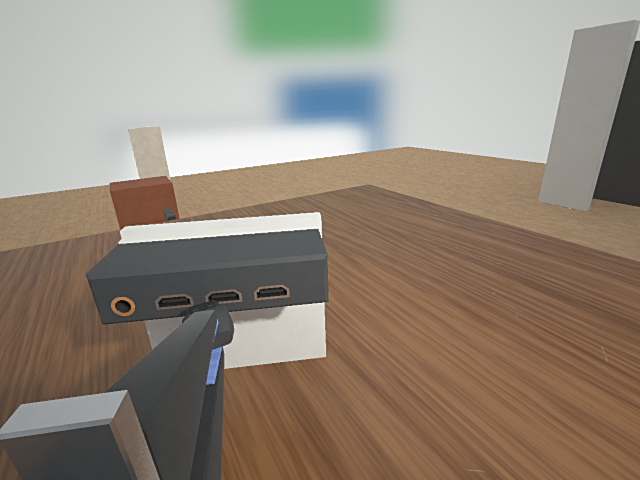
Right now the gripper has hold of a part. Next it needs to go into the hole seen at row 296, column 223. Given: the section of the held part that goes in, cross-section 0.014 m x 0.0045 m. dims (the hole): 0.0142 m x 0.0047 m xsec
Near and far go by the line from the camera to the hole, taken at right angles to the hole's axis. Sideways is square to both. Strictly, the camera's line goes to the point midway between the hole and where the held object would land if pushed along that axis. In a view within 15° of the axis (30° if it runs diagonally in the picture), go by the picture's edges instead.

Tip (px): [202, 307]
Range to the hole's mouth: 16.8 cm
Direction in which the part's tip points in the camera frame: [-0.44, -0.34, 0.83]
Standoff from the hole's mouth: 7 mm
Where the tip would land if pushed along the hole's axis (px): [205, 298]
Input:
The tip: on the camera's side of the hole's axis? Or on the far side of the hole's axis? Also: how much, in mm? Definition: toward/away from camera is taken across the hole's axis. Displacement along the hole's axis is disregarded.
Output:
Far side, 3 mm
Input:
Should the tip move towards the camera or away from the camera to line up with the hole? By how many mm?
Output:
Towards, 3 mm
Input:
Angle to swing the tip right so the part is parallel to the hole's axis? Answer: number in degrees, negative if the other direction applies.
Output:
+18
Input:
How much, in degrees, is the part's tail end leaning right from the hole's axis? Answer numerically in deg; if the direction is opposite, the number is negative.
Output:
+18
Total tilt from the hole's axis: 19°
